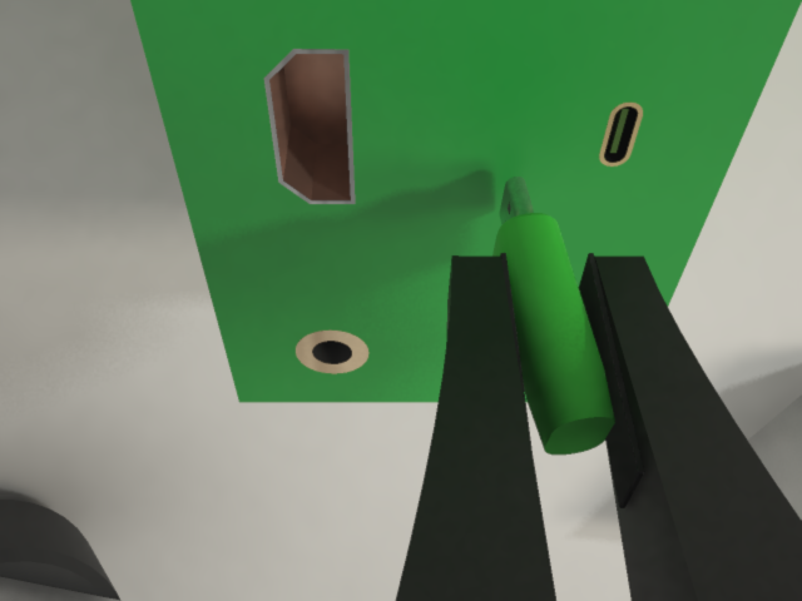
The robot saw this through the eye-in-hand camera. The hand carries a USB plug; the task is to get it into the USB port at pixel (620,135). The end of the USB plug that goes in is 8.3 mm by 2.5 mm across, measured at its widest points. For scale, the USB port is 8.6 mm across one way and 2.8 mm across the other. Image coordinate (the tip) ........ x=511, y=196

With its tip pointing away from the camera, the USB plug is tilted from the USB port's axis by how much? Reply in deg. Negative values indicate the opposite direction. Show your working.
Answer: Tip at x=511, y=196
30 mm back along its center line: x=571, y=408
If it were straight, that would be at x=540, y=393
The difference has a component of 25.2 px further from the camera
At about 5.1 px/mm, that's 25.2 / 5.1 = 4.9 mm
Its rear end leans asin(4.9 / 30) = 9° that way, so its tip points nearer to the camera
Answer: -9
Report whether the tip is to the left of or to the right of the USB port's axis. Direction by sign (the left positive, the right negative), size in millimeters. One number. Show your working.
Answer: Tip at x=511, y=196, USB port at x=620, y=135
Gap along the axis ≈ 2.4 mm
Pushed straight in, it lands at x=509, y=184
Its miss has a component of 119.0 px to the left
Scale that way ≈ 8.12 px/mm
Offset = 119.0 / 8.12 = 14.7 mm
Answer: 14.7
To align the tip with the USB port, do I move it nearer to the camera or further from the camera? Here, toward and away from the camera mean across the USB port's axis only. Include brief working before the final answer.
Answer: Tip at x=511, y=196, USB port at x=620, y=135
Gap along the axis ≈ 2.4 mm
Pushed straight in, it lands at x=509, y=184
Its miss has a component of 20.2 px further from the camera
Scale that way ≈ 5.97 px/mm
Offset = 20.2 / 5.97 = 3.4 mm
Answer: Nearer
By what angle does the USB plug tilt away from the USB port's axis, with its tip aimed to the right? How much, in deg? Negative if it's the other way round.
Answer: -5
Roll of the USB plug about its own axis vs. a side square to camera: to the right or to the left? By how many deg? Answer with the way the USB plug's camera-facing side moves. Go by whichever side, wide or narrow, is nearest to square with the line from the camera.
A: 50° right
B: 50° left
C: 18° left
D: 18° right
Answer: D
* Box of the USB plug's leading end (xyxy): [498, 175, 524, 217]
